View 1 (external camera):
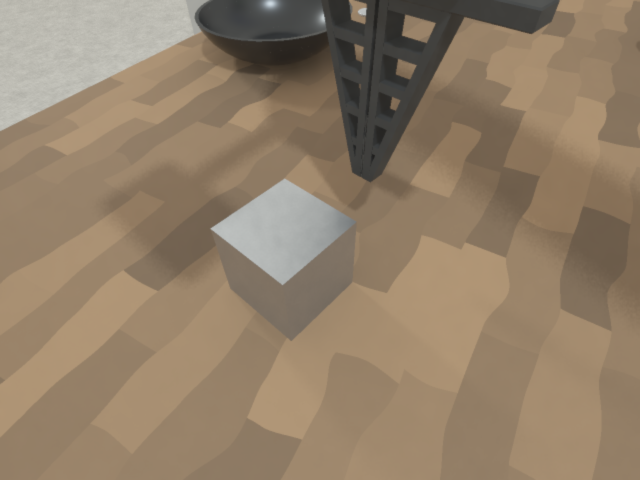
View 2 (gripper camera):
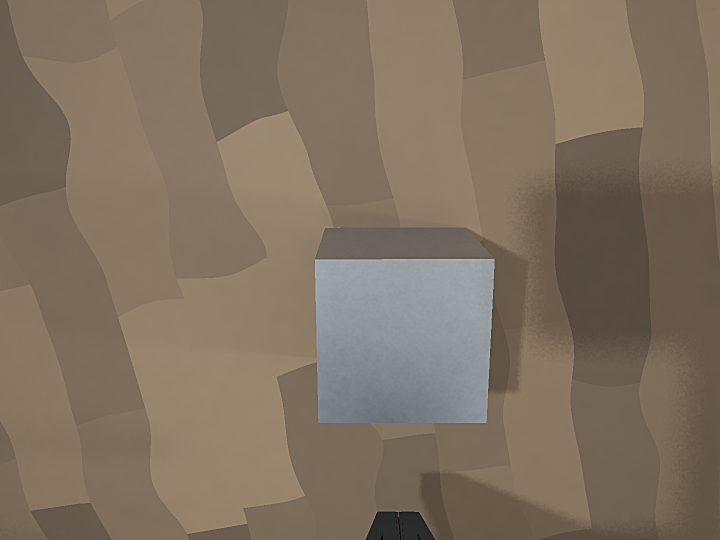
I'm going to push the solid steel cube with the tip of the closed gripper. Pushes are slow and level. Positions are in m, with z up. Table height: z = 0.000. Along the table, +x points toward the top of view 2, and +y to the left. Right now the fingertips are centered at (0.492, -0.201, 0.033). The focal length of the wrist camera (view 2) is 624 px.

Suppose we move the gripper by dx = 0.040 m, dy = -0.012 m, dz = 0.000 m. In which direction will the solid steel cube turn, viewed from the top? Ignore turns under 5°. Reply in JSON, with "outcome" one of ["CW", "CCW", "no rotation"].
{"outcome": "CCW"}
